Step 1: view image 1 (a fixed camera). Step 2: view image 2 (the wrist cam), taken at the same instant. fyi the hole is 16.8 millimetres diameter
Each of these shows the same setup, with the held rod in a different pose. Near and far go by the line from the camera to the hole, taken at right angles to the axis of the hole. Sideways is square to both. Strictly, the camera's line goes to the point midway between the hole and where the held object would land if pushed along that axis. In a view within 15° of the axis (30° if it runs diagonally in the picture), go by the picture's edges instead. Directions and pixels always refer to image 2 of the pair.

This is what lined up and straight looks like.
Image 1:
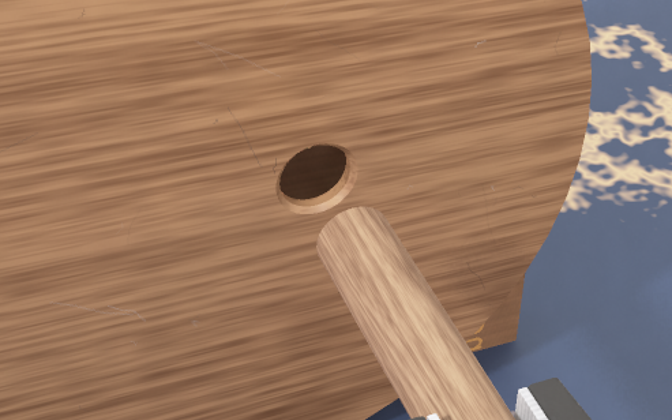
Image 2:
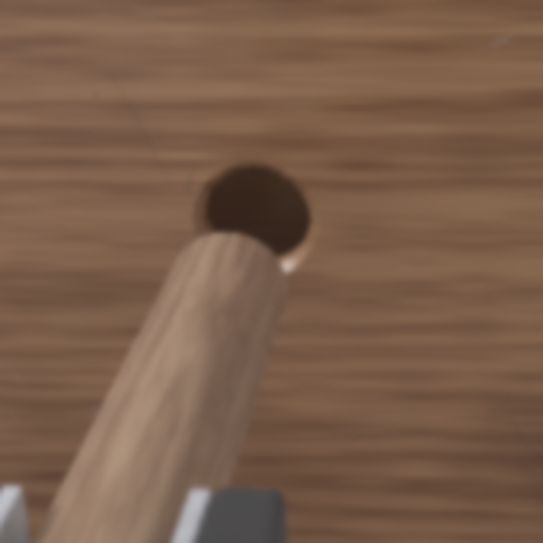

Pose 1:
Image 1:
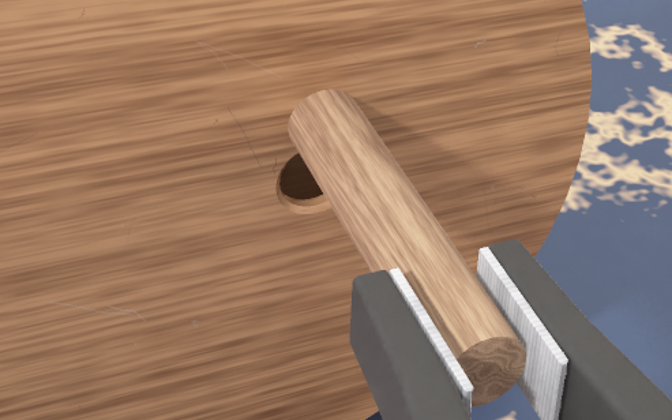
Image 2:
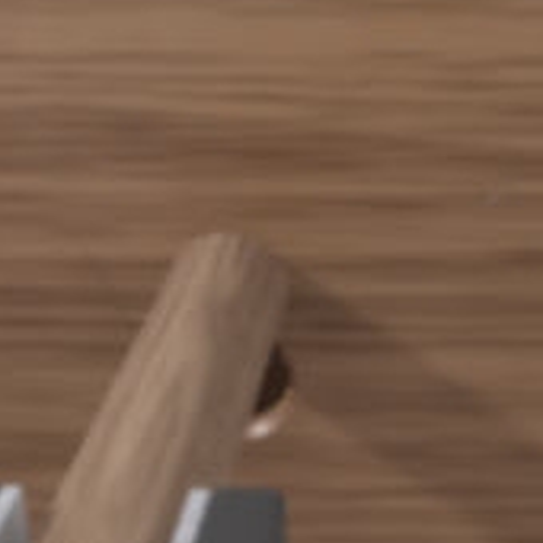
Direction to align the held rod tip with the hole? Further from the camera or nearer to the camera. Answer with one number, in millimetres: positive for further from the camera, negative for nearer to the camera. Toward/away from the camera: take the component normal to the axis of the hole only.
15

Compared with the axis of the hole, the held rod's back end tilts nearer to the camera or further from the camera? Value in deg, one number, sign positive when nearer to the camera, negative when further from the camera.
0
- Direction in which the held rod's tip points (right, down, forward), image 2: [0.02, -0.38, 0.92]

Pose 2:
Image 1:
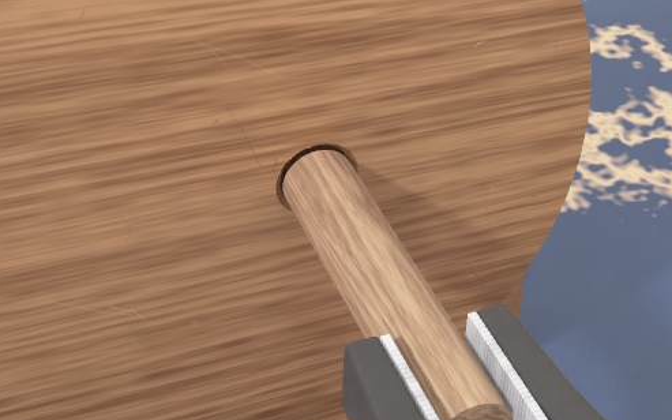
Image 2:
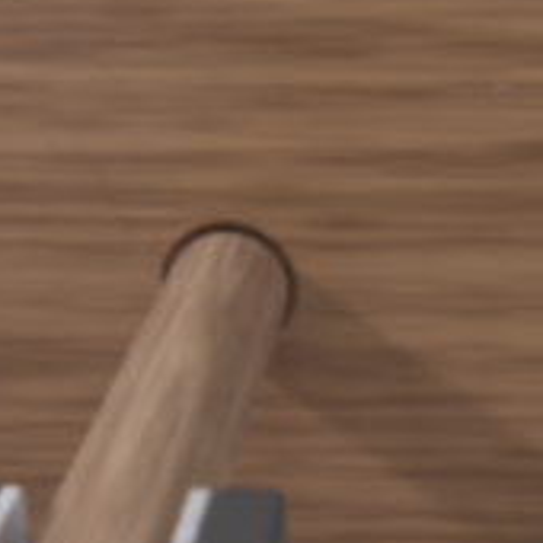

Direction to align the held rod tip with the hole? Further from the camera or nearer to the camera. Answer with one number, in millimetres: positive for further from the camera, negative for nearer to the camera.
0

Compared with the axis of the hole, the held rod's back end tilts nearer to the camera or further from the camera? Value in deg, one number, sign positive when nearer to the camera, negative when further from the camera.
0
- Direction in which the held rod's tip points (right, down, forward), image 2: [0.02, -0.38, 0.92]
